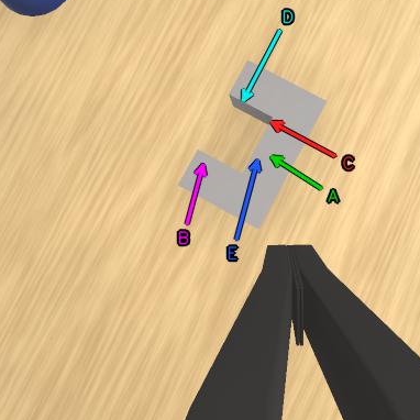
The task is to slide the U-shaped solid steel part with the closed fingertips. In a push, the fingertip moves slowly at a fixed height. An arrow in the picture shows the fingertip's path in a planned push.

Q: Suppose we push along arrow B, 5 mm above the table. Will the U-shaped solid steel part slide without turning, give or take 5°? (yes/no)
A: no
